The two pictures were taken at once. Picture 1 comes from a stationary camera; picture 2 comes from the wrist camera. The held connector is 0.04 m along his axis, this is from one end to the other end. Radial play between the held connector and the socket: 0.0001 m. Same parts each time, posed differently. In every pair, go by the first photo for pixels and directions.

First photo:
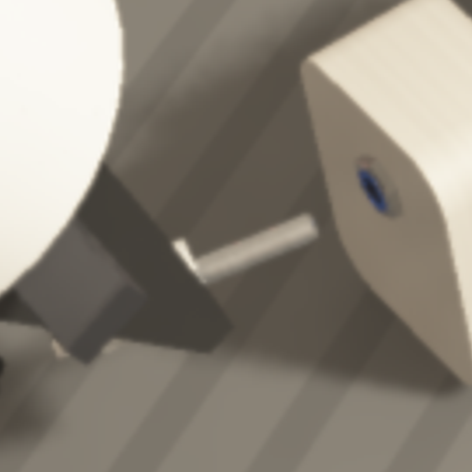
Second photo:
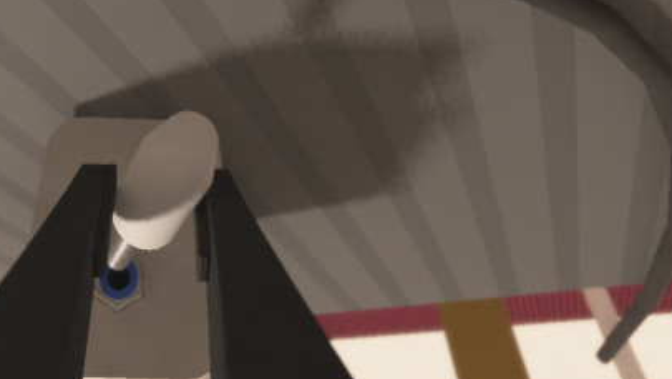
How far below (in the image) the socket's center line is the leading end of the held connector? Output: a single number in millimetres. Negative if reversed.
0

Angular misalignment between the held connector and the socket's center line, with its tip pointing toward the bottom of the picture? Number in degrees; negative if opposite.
8

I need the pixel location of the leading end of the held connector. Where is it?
(315, 225)

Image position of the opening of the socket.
(372, 190)

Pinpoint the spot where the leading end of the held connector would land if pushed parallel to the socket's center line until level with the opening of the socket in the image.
(372, 190)

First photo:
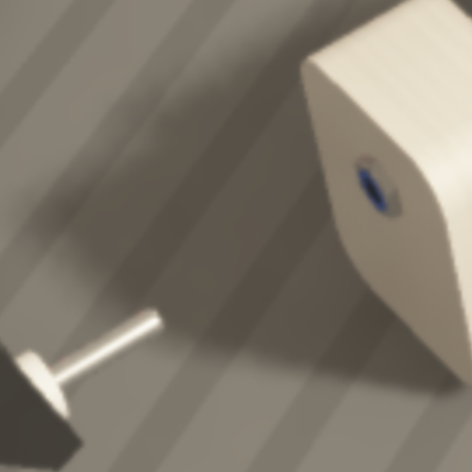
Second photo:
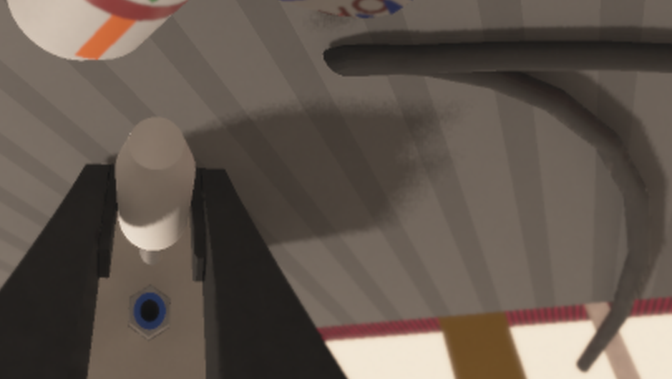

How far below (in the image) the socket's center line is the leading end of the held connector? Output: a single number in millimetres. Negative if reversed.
0

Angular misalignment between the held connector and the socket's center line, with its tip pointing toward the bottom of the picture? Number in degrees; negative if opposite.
0

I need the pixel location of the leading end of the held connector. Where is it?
(158, 318)

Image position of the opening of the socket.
(372, 190)

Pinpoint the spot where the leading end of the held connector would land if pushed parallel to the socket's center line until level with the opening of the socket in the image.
(372, 190)

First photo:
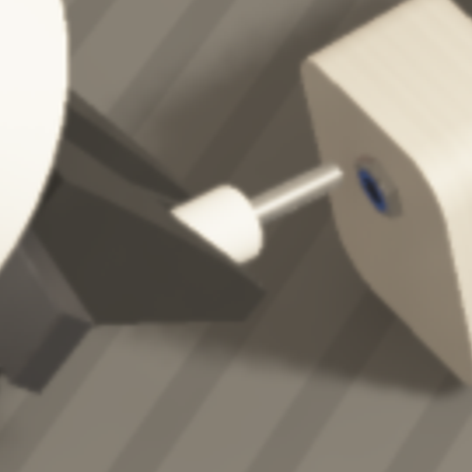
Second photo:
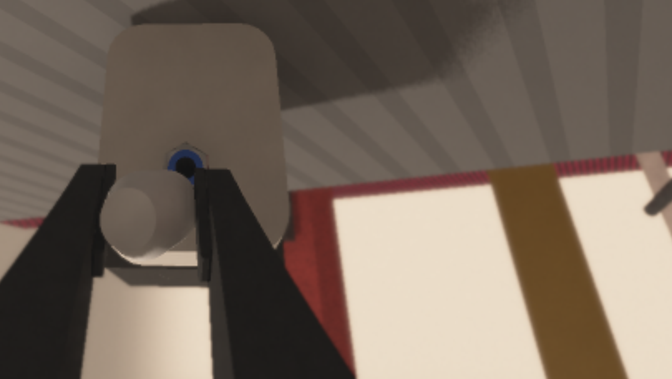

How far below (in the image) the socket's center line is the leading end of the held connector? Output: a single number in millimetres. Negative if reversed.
-5

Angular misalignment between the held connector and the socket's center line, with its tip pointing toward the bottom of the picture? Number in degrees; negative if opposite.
4

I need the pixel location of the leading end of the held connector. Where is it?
(336, 173)

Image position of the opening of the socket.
(372, 190)

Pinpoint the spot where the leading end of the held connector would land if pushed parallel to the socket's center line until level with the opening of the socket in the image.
(364, 156)
